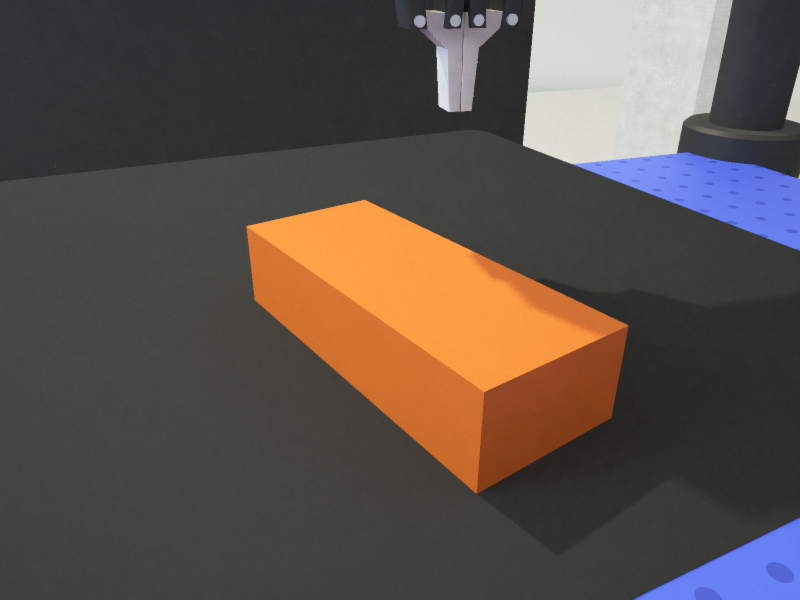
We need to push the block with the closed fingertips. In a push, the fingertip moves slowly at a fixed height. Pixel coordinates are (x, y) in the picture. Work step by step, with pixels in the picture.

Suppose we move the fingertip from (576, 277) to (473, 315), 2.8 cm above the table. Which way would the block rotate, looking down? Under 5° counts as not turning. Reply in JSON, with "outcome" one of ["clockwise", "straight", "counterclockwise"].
Center of mass: (406, 310)
Looking along the push, its line passes 3.3 cm left of the center of mass.
Pushing on the left turns it clockwise.
Answer: {"outcome": "clockwise"}
